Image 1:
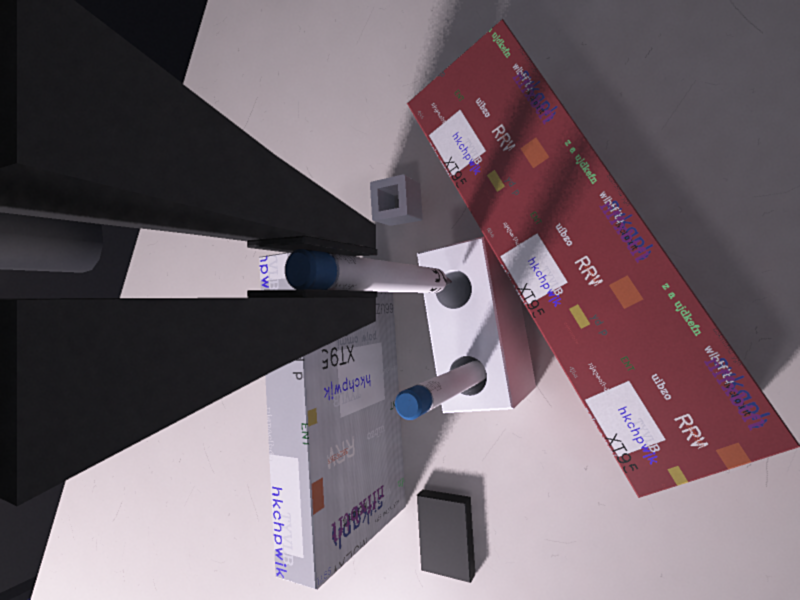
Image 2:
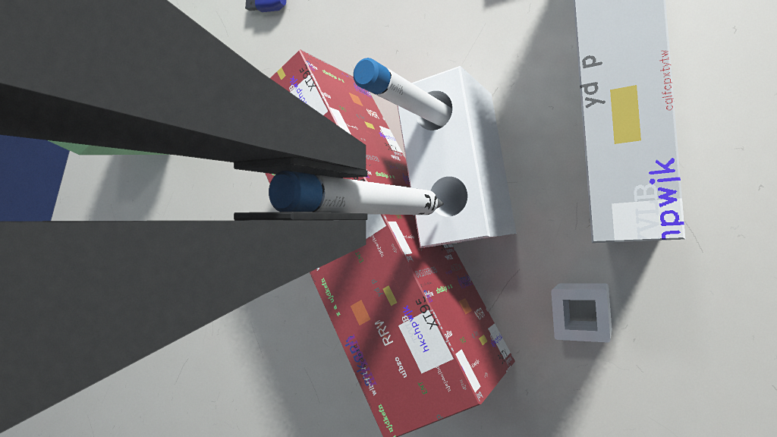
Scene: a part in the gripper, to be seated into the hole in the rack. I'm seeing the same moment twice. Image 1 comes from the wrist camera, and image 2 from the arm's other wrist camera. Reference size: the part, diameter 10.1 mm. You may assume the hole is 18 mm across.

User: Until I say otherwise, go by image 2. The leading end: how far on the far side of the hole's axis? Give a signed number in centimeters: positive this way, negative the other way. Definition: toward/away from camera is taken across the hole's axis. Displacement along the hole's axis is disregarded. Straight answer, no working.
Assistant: +0.03
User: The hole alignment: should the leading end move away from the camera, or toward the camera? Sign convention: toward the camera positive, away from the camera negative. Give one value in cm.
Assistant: +0.03
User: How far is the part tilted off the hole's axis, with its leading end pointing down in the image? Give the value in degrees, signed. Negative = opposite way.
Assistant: 0
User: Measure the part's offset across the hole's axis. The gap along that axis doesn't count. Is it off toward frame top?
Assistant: No
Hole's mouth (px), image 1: [453, 289]
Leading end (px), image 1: [451, 281]
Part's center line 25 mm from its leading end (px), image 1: [428, 279]
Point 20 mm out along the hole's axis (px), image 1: [436, 288]
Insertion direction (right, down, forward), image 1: [0.47, 0.00, 0.88]
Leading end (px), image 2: [442, 203]
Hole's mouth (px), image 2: [448, 196]
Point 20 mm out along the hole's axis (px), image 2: [430, 194]
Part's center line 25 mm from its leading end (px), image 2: [419, 202]
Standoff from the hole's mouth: 0.47 cm
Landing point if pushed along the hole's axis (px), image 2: [446, 204]
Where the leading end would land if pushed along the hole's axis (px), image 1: [454, 281]
